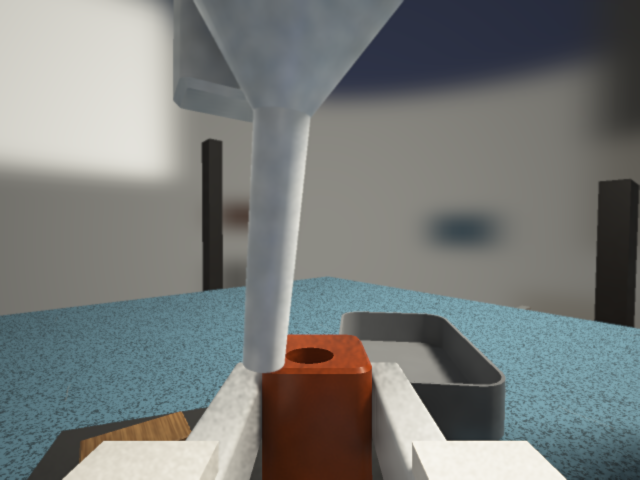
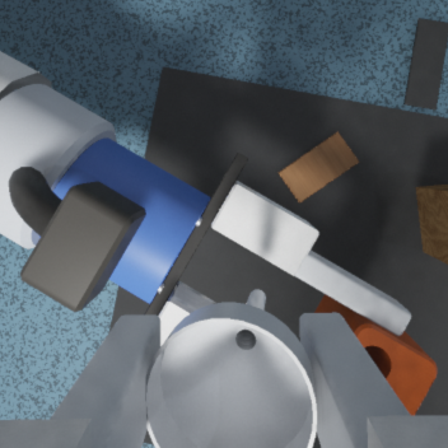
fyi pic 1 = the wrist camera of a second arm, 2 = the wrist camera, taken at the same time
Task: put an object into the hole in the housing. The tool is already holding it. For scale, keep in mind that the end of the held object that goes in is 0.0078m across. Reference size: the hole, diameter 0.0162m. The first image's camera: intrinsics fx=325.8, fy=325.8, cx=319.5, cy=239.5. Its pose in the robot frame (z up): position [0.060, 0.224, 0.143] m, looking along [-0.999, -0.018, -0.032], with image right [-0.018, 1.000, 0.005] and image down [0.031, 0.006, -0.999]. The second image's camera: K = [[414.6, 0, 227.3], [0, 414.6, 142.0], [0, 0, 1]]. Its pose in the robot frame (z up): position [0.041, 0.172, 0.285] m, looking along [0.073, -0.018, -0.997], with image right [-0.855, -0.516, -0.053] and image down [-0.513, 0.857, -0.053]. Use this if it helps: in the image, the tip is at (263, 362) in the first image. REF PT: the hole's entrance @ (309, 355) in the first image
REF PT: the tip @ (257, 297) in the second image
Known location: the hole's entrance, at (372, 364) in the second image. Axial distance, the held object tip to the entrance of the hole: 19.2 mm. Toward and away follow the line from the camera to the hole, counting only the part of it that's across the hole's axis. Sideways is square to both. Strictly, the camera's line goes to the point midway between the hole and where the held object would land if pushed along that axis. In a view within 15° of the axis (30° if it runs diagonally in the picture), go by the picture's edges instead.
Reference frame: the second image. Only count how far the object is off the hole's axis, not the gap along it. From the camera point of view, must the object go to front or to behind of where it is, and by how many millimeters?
To behind, 53.4 mm

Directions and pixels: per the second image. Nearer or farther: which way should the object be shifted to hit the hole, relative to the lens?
Farther

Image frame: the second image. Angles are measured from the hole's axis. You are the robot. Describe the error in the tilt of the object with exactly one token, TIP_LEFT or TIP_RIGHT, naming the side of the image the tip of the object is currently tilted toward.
TIP_RIGHT

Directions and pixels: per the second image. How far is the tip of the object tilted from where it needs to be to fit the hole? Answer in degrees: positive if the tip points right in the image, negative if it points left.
+8.6°
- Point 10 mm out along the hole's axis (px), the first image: (309, 325)
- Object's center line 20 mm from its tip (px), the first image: (273, 230)
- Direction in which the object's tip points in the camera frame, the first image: [-0.09, 0.99, 0.12]
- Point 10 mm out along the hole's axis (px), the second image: (380, 377)
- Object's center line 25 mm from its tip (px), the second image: (250, 324)
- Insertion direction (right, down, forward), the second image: [0.01, 0.03, 1.00]
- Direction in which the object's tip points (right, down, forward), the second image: [0.17, 0.02, 0.99]
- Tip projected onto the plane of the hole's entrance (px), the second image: (254, 282)

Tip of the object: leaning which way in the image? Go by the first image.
Left

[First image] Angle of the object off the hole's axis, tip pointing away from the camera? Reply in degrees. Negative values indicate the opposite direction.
8.1

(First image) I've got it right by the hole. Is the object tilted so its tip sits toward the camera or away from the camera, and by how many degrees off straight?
Tip away from the camera, 8.1°
